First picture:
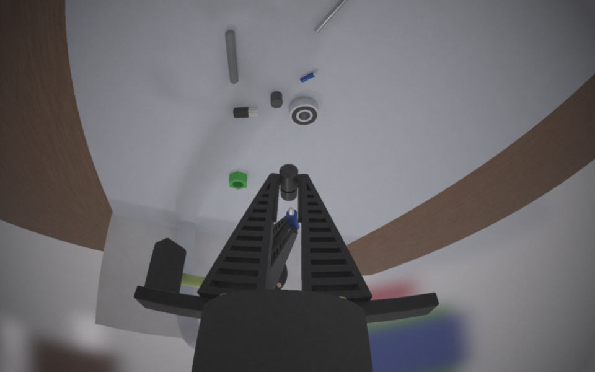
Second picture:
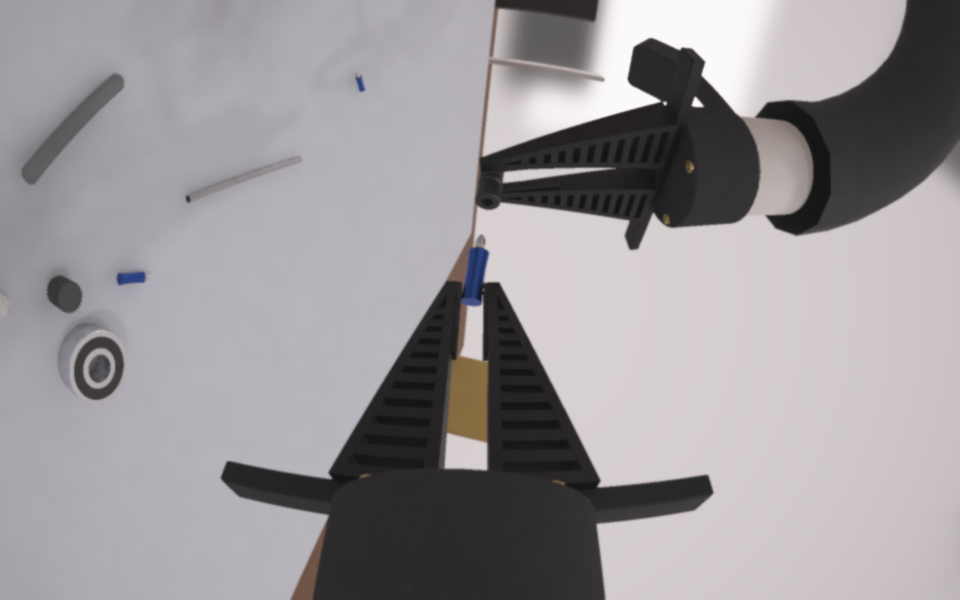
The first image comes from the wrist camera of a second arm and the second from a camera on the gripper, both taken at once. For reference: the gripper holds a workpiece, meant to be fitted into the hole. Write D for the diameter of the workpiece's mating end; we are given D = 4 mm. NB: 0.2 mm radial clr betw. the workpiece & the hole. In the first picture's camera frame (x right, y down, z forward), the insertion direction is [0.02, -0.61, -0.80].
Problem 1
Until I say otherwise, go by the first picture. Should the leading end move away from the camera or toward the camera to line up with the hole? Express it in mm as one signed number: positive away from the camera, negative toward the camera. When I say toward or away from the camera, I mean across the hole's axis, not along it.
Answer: 0
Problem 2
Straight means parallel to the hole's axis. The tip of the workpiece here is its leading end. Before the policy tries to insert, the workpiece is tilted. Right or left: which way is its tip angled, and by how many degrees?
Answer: Left, 6 degrees
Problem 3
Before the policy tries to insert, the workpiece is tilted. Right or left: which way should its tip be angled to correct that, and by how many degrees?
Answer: Right, 6 degrees
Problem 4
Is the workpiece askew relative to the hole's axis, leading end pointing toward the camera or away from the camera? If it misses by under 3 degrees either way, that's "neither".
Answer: neither
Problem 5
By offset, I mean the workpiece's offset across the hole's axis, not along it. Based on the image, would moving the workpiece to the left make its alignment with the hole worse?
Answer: No
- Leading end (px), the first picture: (290, 208)
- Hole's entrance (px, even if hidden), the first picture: (288, 194)
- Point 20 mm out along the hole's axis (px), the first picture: (289, 211)
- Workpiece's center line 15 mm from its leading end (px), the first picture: (292, 218)
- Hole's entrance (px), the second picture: (487, 202)
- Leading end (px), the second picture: (481, 235)
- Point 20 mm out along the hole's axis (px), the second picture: (481, 241)
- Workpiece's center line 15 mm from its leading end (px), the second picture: (476, 270)
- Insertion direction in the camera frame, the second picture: [0.13, -0.88, 0.46]
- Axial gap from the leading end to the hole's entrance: 16 mm
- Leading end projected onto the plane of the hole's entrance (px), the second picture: (486, 203)
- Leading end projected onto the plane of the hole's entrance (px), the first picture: (290, 194)
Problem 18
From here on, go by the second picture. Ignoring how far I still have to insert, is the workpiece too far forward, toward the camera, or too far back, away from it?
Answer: It's too far back.
